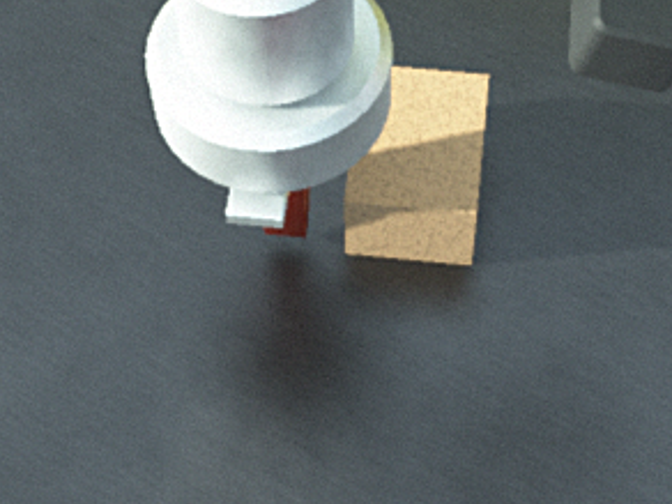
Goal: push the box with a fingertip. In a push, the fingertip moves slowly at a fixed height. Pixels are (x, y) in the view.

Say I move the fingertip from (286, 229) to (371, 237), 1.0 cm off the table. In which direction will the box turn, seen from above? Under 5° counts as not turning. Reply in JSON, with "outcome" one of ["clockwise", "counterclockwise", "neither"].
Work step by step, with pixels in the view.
In the view, it goes mostly right.
The center of mass is at (417, 164). Projected to the push's height, it's at (416, 176).
The push's line passes below the center of mass.
Pushing right, below the center of mass, turns it counterclockwise.
Answer: {"outcome": "counterclockwise"}
